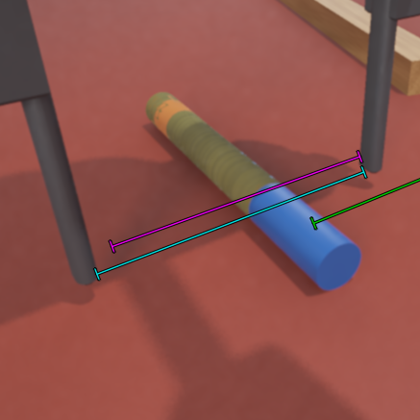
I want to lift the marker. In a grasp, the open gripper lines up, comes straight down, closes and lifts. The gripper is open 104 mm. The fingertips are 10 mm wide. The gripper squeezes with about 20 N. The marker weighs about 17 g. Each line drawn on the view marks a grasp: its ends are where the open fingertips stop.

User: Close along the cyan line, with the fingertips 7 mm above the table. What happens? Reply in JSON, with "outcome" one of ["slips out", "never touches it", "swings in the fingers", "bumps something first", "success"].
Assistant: {"outcome": "success"}
